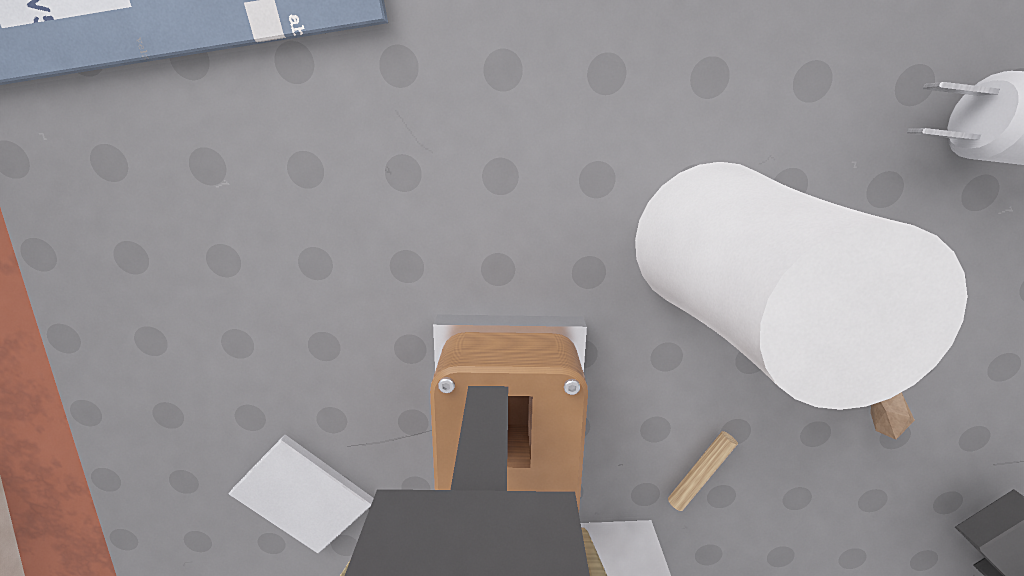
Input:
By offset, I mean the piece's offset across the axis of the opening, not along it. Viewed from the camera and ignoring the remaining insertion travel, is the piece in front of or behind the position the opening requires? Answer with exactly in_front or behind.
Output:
in_front
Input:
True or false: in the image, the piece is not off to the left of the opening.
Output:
False
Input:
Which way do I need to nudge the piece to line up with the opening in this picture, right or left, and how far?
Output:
Right, 7.5 mm
